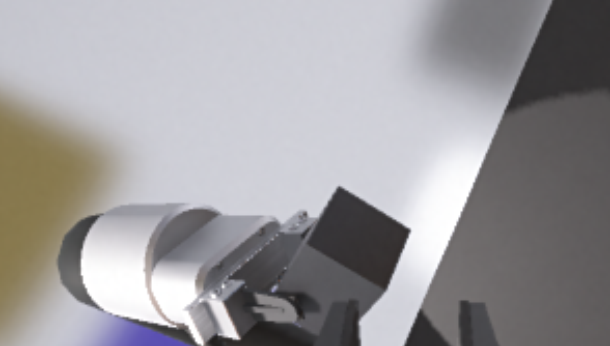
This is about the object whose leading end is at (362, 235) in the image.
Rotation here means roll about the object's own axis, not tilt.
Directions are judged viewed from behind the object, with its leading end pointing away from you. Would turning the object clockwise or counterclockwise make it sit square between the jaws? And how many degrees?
15° counterclockwise
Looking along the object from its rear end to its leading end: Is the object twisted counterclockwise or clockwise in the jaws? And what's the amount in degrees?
15° clockwise
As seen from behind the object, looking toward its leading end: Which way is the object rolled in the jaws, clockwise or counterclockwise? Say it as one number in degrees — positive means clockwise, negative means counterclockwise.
15
